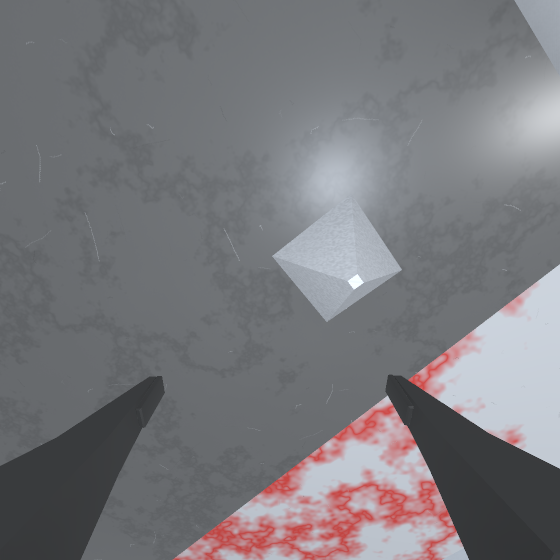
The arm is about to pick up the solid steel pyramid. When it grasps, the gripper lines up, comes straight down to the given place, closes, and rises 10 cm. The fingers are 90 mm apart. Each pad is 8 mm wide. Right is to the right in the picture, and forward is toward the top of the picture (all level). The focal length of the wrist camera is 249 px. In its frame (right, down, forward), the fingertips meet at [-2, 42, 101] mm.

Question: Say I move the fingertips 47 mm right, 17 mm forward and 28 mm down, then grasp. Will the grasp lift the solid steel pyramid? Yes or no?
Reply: No

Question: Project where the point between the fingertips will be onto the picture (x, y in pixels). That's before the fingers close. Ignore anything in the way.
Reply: [370, 314]

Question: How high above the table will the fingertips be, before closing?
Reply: 12 mm
